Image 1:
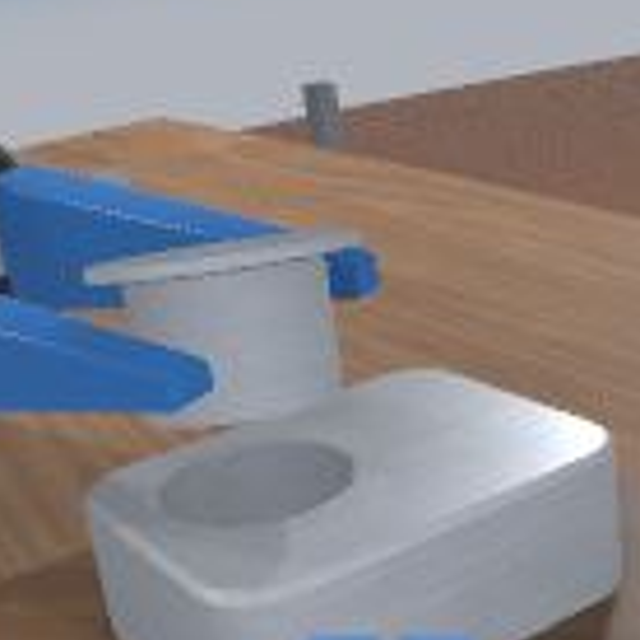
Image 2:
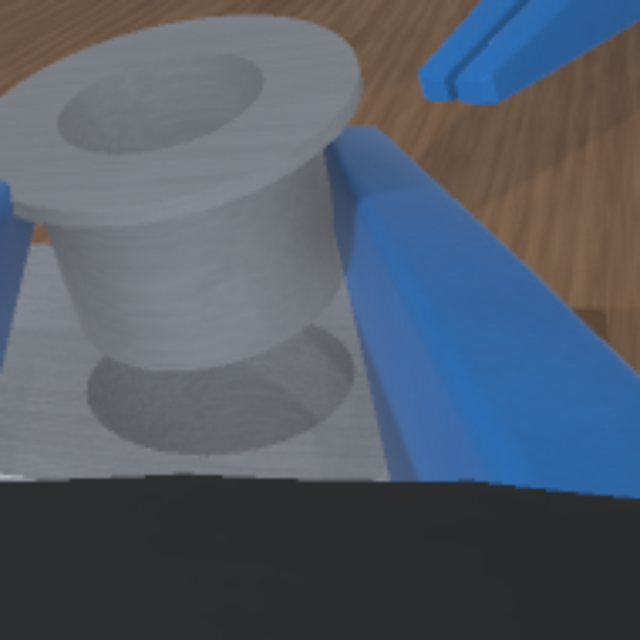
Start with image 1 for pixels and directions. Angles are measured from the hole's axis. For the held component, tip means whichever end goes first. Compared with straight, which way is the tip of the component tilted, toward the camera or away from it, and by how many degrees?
Toward the camera, 10°
